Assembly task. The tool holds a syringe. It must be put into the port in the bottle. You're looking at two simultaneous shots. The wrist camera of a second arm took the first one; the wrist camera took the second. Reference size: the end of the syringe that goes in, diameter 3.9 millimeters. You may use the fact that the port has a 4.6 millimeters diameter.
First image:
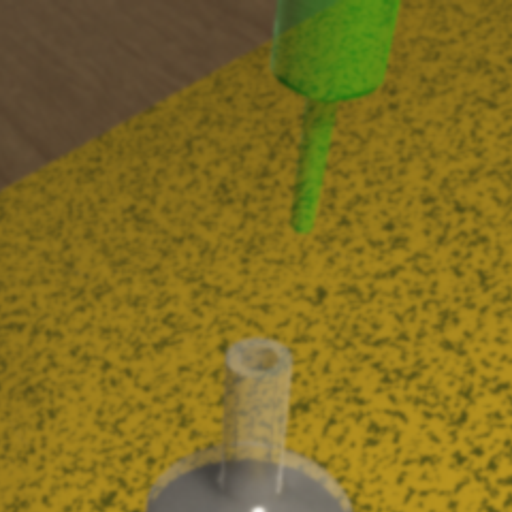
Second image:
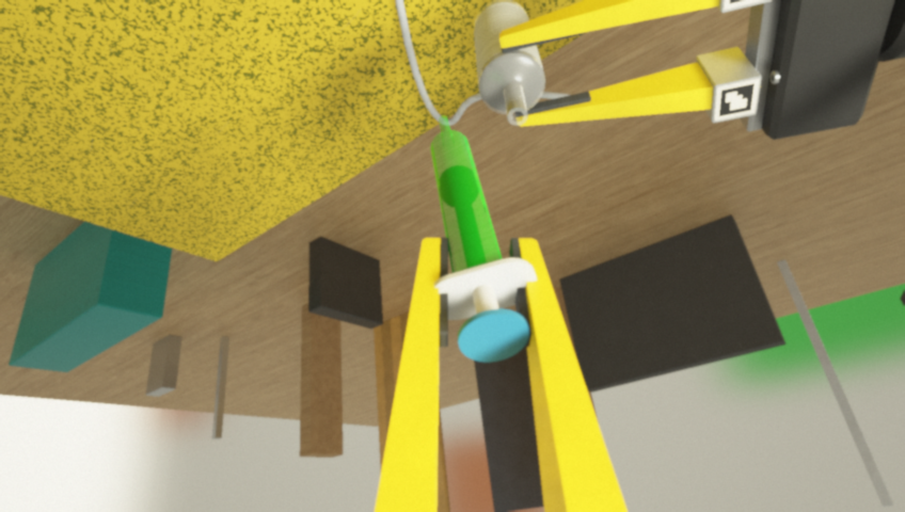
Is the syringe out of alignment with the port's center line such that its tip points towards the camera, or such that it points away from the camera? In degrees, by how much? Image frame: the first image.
7 deg away
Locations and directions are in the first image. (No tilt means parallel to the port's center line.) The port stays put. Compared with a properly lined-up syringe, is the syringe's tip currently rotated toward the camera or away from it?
The tip is rotated 7° away from the camera.
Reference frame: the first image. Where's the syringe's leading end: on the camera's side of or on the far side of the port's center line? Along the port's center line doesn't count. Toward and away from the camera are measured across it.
far side
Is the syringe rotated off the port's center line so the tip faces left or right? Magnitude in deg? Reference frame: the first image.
3 deg left
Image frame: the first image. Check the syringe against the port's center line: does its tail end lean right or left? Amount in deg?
3 deg right
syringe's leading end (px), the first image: (301, 226)
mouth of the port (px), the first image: (258, 358)
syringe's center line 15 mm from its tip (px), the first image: (317, 125)
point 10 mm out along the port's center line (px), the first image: (263, 284)
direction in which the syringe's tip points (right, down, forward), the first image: [-0.05, 0.61, 0.79]
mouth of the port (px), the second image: (517, 116)
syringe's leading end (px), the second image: (443, 119)
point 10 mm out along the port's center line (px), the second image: (520, 130)
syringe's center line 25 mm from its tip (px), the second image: (450, 151)
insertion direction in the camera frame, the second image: [-0.01, -0.70, 0.71]
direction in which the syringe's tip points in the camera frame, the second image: [-0.12, -0.64, 0.76]
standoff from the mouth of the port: 1.1 mm
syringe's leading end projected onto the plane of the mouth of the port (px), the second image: (443, 117)
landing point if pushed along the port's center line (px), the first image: (300, 233)
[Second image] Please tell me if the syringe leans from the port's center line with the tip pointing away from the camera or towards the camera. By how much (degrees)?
4 deg away
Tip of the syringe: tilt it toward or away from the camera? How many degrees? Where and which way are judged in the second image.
Toward, 4°
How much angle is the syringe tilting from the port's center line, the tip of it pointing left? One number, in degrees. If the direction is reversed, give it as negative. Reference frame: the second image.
+7
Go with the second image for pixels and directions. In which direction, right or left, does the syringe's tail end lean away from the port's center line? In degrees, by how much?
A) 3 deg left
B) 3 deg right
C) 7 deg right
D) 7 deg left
C
